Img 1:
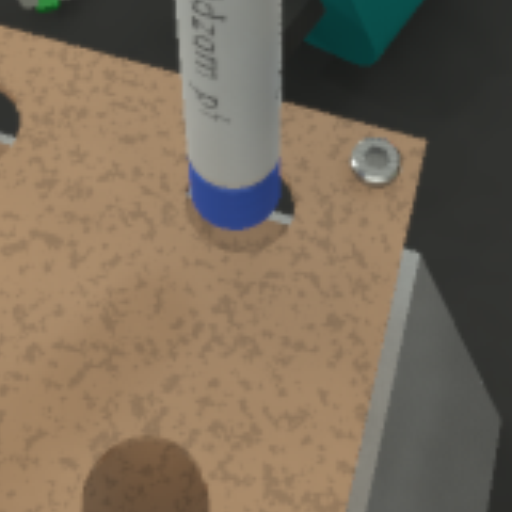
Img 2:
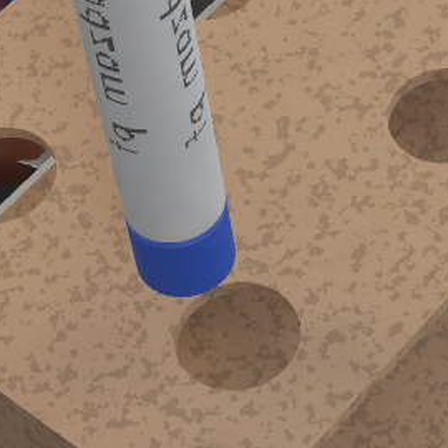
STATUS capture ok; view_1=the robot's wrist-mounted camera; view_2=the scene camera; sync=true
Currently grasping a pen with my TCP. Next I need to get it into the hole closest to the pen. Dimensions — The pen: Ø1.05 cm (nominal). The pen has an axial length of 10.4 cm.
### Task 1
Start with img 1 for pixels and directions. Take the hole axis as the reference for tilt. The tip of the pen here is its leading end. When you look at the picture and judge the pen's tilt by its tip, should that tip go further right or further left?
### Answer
The tip should go further left.
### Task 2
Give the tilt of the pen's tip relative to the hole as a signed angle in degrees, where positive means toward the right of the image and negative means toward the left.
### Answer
+2°
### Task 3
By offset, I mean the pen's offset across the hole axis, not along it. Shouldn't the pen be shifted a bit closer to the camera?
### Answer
No
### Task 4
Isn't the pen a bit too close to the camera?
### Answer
Yes
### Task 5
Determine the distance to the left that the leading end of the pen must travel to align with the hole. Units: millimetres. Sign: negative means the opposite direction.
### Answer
-0.6
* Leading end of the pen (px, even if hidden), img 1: [235, 192]
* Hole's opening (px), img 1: [240, 200]
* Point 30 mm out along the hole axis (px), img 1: [246, 63]
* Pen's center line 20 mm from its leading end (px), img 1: [232, 98]
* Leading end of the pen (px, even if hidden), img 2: [187, 262]
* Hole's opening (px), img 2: [237, 335]
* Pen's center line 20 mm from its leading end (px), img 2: [161, 140]
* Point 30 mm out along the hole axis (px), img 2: [198, 168]
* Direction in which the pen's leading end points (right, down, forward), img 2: [0.10, 0.62, 0.78]
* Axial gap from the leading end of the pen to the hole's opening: 10.5 mm
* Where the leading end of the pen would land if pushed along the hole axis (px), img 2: [200, 316]
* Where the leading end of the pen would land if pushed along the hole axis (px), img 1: [233, 236]
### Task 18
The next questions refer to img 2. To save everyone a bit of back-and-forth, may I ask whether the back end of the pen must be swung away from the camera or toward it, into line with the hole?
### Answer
Toward
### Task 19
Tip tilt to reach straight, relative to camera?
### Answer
2° away from the camera.
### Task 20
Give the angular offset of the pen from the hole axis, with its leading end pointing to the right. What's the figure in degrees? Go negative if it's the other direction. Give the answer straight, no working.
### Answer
-1
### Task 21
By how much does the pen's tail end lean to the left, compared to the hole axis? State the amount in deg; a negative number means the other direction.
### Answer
-1
